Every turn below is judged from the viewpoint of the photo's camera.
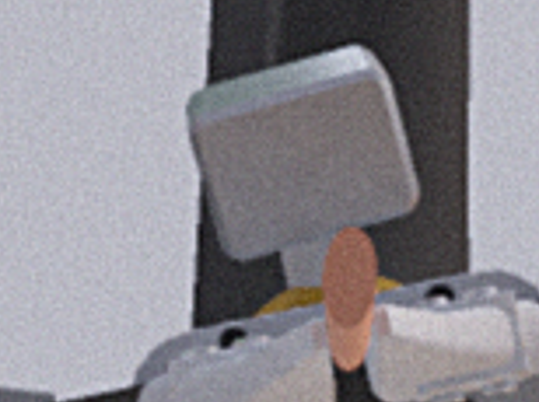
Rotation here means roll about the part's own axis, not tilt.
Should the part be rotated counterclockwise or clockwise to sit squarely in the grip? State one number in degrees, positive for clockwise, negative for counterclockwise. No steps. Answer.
-14
